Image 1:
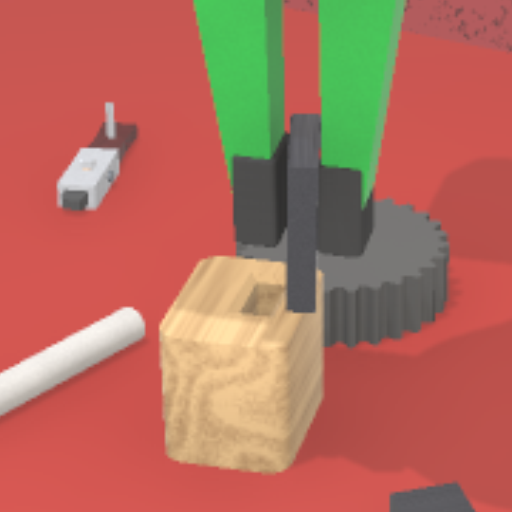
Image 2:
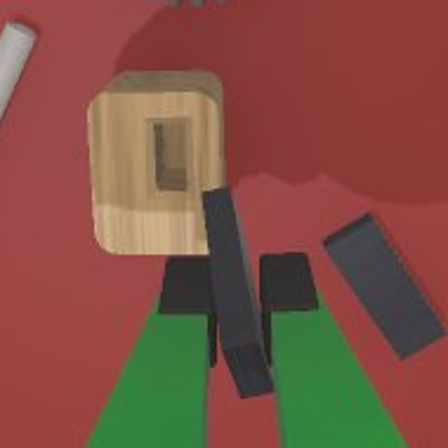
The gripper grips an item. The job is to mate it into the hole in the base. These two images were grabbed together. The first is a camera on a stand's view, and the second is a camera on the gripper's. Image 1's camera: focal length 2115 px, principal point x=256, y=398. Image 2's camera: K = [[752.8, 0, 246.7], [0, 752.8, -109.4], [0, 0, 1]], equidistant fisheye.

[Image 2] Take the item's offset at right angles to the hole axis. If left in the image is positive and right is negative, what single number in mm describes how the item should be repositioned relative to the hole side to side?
+13 mm
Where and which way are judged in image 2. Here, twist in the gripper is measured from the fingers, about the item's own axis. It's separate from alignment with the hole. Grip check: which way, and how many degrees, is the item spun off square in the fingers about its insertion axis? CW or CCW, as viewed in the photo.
CCW 11°
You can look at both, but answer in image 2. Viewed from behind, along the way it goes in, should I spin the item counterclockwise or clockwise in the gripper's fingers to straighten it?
clockwise
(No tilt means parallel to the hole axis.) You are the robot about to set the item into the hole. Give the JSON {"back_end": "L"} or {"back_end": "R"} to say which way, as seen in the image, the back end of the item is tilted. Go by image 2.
{"back_end": "R"}
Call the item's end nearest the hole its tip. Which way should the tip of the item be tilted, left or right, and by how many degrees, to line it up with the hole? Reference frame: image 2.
Right, 10 degrees
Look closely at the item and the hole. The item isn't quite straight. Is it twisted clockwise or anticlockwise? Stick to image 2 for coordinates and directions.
anticlockwise
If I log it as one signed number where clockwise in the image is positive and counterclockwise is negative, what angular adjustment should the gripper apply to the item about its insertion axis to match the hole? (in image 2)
12°
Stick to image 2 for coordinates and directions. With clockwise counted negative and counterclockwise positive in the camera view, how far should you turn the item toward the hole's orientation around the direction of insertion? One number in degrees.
-12°
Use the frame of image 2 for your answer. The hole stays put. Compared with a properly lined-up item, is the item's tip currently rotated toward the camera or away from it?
The tip is rotated 17° toward the camera.
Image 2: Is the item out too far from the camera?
Yes
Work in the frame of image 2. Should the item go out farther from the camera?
No
